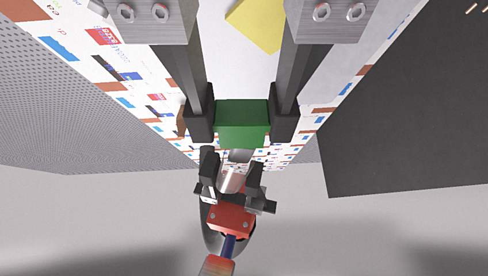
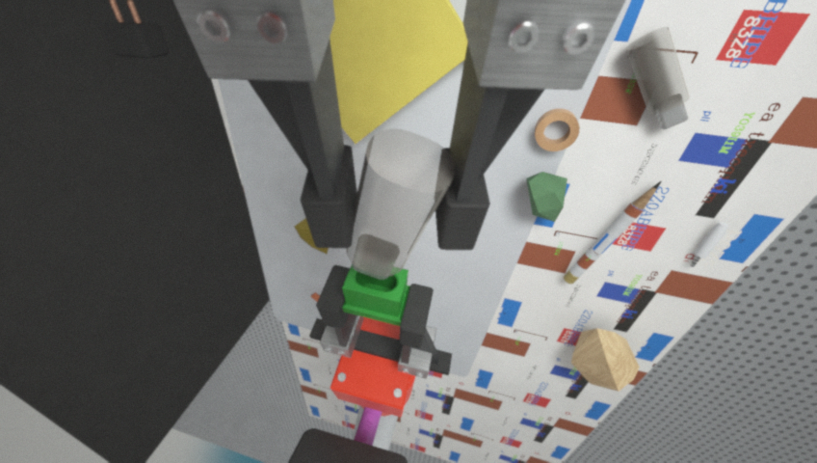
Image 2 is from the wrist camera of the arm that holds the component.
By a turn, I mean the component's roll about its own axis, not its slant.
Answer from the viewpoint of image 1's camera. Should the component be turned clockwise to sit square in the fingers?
yes
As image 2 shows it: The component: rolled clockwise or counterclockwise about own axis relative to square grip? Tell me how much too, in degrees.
15° clockwise
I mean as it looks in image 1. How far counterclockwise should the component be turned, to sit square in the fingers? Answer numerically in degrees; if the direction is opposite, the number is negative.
-15
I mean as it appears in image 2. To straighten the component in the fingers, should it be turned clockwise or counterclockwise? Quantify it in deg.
15° counterclockwise
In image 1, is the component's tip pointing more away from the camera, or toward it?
toward
